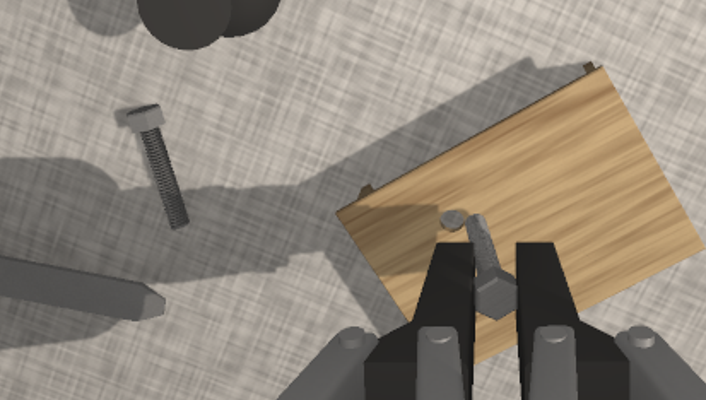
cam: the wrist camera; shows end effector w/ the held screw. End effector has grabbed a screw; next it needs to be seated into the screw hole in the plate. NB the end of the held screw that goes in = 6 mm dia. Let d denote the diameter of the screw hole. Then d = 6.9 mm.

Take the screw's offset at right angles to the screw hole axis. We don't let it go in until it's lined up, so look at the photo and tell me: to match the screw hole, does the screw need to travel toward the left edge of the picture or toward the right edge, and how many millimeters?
Toward the left edge, 6.5 mm

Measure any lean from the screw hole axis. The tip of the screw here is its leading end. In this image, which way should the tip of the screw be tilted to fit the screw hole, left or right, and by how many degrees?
Right, 8.3 degrees

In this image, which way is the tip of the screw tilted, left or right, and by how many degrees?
Left, 8.3 degrees

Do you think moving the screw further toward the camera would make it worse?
Yes
